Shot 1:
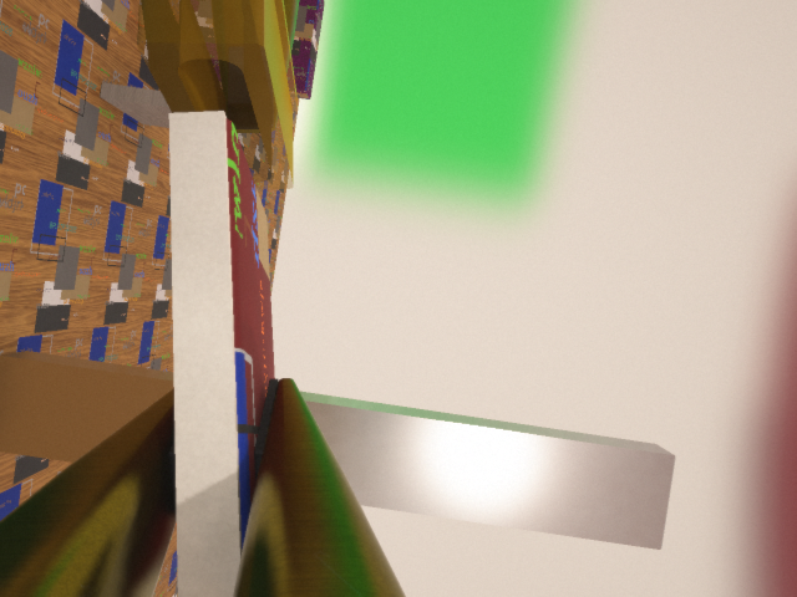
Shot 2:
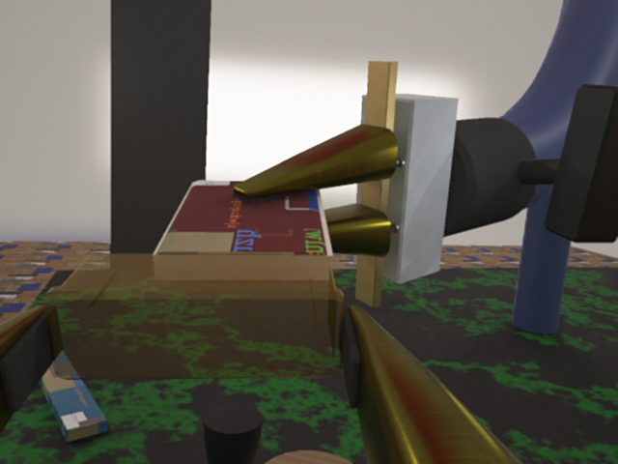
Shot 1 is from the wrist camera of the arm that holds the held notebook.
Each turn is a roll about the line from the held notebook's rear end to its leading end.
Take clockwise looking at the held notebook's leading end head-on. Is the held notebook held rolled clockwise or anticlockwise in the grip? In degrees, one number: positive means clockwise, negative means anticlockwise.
0
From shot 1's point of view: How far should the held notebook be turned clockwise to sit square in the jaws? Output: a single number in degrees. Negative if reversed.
0
